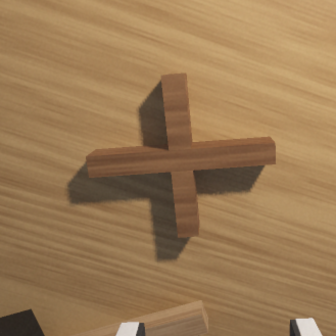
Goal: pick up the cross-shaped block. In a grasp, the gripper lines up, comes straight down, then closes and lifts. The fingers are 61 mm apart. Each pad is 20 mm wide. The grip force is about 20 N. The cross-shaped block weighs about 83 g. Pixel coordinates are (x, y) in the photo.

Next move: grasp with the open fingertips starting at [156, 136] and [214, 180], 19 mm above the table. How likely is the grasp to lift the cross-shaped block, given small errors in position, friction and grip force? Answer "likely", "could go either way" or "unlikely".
likely
